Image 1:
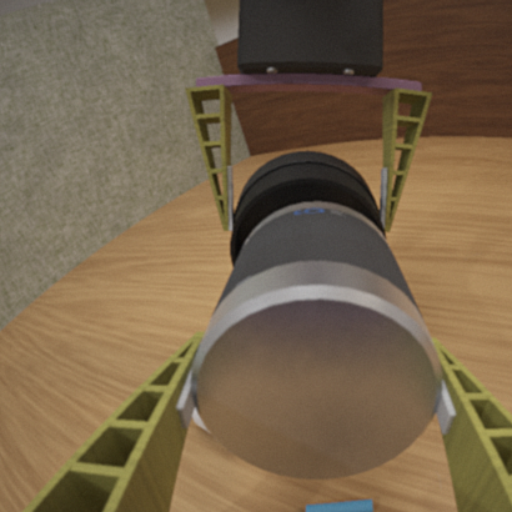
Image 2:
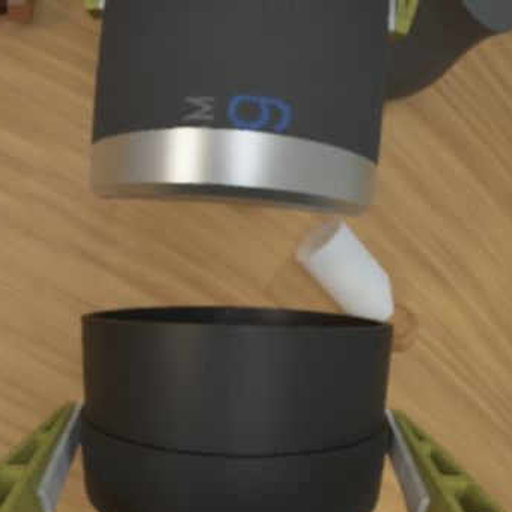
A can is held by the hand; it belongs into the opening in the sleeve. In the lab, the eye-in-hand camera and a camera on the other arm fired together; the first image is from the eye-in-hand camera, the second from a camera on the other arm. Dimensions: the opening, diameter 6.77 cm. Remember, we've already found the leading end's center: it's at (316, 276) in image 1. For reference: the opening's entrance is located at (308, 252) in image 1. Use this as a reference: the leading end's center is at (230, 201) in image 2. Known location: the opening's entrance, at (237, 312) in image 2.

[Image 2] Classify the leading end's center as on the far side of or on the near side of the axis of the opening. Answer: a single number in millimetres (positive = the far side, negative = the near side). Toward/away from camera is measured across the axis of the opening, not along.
-3
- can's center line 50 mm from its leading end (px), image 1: (316, 348)
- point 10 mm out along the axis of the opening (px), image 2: (238, 270)

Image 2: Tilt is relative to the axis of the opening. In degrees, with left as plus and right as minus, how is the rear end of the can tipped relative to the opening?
-3°

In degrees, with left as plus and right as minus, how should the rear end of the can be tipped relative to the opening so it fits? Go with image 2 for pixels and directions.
+3°

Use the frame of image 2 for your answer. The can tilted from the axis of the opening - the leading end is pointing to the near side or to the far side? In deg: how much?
far side, 8 deg
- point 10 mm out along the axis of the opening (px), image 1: (309, 263)
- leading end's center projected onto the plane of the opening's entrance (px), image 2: (228, 313)
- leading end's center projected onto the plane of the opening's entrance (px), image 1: (313, 246)
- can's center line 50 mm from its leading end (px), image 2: (247, 3)

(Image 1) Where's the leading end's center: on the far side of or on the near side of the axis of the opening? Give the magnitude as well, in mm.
near side, 3 mm

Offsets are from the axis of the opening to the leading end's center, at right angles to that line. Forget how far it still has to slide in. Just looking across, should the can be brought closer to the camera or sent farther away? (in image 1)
farther away
